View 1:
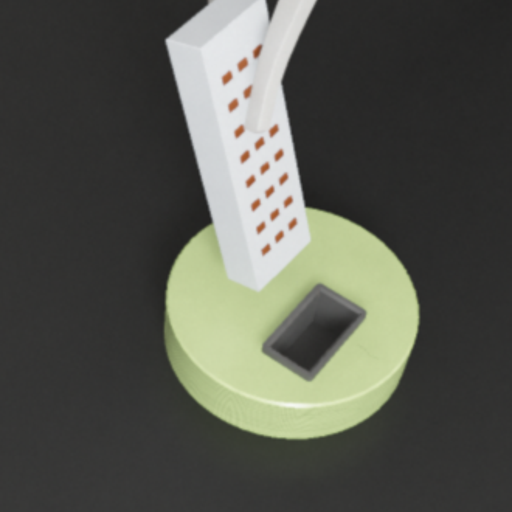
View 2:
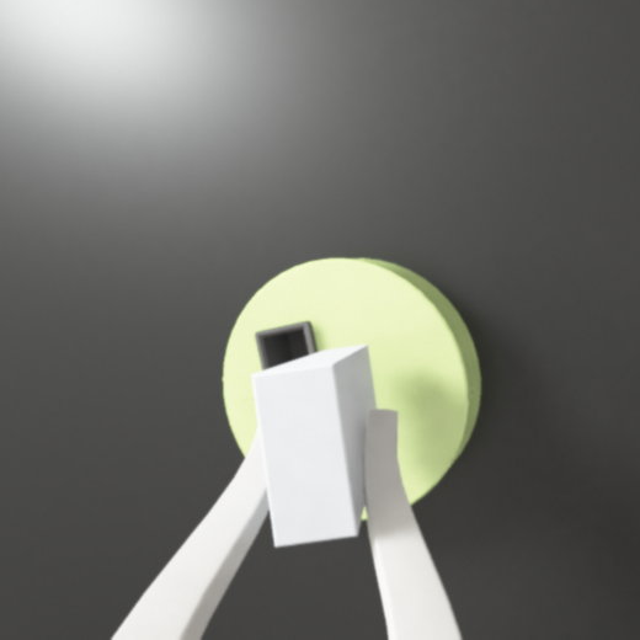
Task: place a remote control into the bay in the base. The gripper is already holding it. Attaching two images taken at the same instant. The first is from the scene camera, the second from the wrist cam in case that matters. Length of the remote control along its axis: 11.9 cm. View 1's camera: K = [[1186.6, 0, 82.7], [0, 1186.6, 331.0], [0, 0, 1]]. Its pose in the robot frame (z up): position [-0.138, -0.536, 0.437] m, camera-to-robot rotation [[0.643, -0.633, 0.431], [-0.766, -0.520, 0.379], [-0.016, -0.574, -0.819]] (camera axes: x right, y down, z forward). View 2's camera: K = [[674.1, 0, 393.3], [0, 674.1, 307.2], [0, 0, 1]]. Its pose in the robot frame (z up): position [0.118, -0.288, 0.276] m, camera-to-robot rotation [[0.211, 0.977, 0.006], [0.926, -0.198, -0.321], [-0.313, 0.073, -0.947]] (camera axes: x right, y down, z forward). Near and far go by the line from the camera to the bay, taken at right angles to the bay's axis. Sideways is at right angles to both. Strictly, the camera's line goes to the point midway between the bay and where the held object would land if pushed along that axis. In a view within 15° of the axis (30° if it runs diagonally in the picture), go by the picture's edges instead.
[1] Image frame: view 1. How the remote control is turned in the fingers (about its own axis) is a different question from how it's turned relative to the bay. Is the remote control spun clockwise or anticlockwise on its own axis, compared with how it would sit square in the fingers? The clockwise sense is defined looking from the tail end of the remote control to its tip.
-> anticlockwise

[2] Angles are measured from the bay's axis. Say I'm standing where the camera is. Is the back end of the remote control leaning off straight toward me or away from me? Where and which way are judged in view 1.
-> Away

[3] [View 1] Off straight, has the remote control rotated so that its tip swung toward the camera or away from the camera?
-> Toward the camera

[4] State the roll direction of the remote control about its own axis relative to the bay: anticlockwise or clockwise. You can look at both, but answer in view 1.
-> clockwise

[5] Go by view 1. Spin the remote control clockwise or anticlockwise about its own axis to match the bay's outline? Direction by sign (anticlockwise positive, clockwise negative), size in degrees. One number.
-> 4

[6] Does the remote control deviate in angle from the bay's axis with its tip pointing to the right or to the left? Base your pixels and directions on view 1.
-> right

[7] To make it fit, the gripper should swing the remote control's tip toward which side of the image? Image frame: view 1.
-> Left

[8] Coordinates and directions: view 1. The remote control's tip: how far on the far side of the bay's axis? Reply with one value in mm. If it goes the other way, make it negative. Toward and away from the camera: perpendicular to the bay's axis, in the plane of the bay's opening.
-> 21

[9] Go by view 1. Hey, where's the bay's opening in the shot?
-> (315, 328)

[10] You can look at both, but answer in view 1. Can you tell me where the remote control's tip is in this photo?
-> (269, 260)

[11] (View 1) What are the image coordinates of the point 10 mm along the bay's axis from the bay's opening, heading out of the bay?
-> (318, 314)

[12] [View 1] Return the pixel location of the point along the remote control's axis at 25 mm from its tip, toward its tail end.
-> (259, 215)

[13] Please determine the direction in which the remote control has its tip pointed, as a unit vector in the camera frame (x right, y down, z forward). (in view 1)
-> [0.27, 0.68, 0.68]

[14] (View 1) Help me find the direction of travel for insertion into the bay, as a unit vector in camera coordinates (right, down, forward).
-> [0.02, 0.57, 0.82]

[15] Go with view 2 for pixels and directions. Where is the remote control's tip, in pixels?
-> (352, 393)

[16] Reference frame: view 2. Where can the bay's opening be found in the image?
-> (291, 378)

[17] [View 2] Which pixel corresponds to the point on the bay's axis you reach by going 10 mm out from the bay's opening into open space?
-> (279, 382)

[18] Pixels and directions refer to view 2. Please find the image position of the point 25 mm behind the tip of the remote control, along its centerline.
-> (346, 401)

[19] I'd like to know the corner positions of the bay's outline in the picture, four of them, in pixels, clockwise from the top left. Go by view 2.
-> (261, 337), (302, 328), (321, 419), (280, 426)

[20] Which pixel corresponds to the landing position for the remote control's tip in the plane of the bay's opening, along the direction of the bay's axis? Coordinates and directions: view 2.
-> (364, 387)

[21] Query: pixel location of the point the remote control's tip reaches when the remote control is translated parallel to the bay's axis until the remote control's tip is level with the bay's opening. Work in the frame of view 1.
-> (266, 278)
